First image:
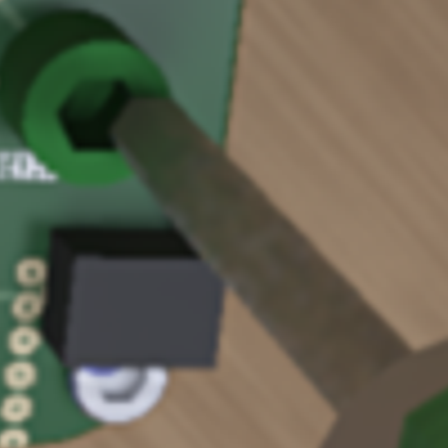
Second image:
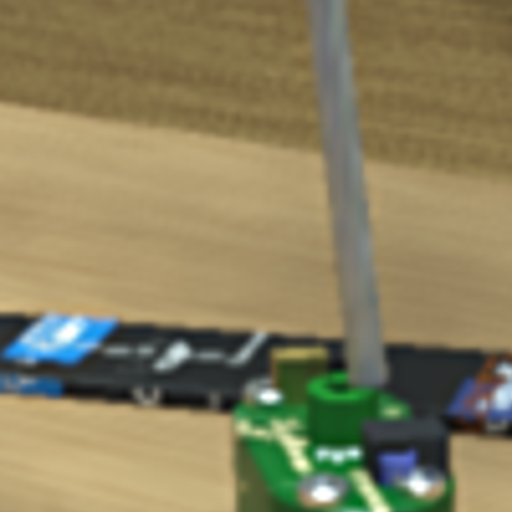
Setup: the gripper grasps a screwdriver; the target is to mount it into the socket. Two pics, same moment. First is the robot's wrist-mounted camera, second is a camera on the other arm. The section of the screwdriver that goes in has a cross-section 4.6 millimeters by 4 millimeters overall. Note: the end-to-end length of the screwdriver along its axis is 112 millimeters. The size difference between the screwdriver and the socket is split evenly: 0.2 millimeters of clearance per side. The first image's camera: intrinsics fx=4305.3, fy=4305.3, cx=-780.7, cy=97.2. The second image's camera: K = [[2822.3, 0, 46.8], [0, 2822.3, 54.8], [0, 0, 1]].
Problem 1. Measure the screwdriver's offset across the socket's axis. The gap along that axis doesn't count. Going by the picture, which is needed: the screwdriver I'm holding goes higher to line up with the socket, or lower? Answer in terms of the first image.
higher
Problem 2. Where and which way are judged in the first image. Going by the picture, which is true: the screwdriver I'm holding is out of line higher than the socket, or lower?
lower
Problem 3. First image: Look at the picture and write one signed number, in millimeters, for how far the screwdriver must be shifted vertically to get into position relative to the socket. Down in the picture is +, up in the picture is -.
-1 mm
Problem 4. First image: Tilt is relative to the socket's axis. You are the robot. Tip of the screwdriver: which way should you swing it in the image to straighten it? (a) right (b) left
b
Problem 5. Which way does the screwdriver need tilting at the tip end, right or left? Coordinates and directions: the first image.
Left
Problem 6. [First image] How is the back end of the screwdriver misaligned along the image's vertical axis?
Tilted up
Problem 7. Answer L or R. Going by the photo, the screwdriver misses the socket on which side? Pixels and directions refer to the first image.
R
